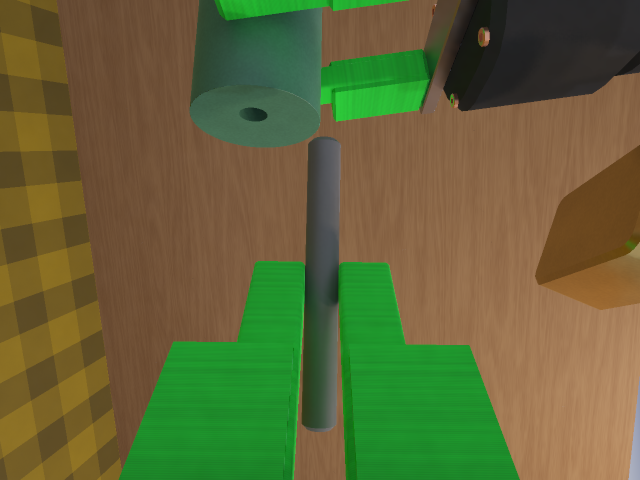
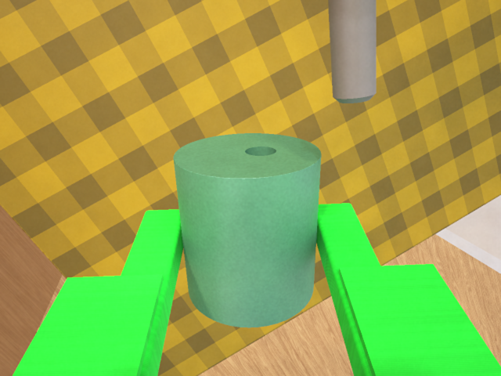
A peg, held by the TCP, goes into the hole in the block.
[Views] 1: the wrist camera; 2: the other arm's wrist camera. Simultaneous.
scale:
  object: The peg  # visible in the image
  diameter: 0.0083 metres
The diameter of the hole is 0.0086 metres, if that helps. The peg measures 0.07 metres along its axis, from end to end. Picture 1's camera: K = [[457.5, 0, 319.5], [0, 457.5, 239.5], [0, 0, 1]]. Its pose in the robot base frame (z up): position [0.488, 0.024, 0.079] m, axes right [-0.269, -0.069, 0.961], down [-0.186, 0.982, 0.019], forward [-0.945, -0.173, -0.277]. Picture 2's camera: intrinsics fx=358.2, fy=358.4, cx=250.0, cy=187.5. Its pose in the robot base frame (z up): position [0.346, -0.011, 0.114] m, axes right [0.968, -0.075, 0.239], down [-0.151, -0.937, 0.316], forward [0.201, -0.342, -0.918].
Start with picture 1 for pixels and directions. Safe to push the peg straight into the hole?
Not yet. Swing the peg's tail end 6.6° toward the camera, pivoting on its tip. Move the peg 19.9 mm left and 20.7 mm away from the camera. Then push it straight in.

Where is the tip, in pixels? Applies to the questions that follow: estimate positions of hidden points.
(324, 140)

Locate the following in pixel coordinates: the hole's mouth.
(253, 114)

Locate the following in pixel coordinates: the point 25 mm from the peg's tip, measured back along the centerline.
(322, 238)

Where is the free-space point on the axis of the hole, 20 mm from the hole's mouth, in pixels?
(250, 176)

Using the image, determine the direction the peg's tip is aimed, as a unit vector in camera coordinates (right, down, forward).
[0.02, -0.99, 0.11]

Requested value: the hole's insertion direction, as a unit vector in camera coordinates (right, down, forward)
[0.02, -0.97, 0.23]

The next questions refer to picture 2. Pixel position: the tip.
(354, 100)

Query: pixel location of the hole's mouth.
(260, 151)

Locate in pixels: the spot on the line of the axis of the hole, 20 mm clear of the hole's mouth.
(259, 75)

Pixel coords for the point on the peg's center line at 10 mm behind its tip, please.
(352, 46)

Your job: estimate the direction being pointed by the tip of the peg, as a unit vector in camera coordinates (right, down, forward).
[0.14, 0.91, 0.38]

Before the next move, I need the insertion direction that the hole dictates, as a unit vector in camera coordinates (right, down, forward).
[0.02, 0.92, 0.39]

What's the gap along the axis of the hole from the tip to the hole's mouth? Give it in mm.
17.0 mm

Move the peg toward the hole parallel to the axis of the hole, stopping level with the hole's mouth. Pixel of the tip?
(347, 179)

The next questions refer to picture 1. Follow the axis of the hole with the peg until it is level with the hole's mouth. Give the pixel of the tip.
(325, 80)

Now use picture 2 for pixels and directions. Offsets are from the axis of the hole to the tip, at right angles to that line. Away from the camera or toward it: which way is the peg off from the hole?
toward

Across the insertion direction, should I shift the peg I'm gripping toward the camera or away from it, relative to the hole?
I should shift it away from the camera.
